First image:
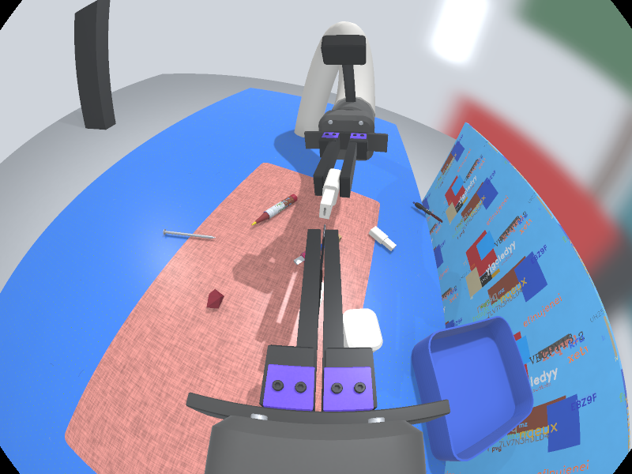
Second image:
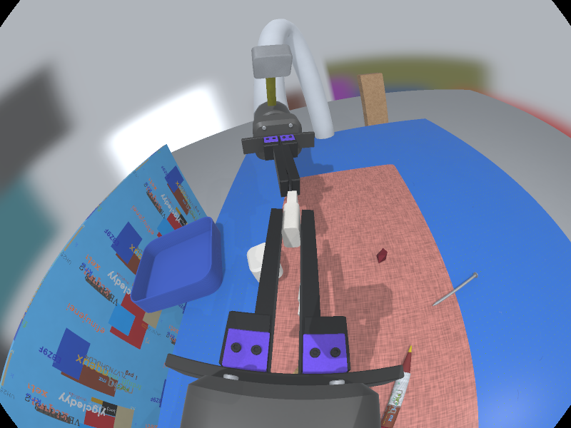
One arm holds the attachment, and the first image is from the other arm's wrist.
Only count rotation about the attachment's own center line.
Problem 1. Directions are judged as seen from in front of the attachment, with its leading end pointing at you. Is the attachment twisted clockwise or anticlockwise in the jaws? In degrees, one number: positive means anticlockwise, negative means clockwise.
-8
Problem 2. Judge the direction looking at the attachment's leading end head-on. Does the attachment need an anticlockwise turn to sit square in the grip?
Yes
